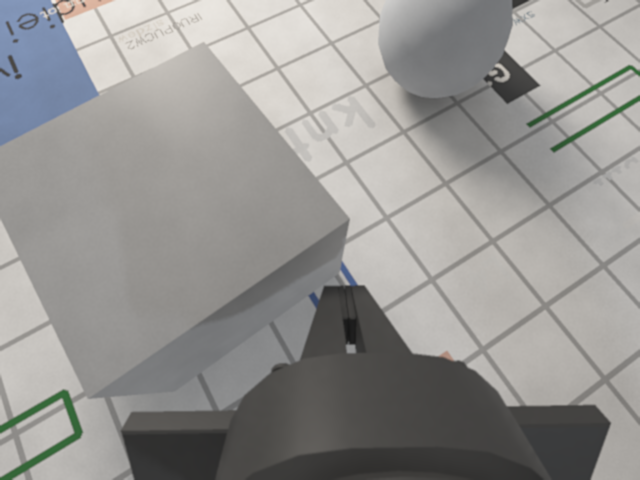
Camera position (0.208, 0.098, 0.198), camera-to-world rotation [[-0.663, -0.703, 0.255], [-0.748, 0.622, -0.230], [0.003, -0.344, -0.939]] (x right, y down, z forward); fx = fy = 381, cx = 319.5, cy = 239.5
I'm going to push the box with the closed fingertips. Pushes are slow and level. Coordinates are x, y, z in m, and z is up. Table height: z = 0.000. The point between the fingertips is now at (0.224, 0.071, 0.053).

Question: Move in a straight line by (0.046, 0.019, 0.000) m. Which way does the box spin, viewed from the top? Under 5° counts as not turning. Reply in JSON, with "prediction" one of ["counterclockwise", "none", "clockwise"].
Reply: {"prediction": "none"}

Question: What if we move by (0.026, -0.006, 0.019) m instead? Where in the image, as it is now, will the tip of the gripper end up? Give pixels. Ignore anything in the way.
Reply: (310, 222)

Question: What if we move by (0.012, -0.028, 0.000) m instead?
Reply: (374, 231)

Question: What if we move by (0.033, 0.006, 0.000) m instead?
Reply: (277, 244)

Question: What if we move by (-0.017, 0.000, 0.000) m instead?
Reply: (375, 332)

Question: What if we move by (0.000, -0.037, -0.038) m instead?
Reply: (394, 263)

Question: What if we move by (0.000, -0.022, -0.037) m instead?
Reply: (372, 282)

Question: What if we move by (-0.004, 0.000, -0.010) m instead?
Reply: (348, 309)

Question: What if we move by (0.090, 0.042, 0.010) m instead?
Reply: (112, 193)
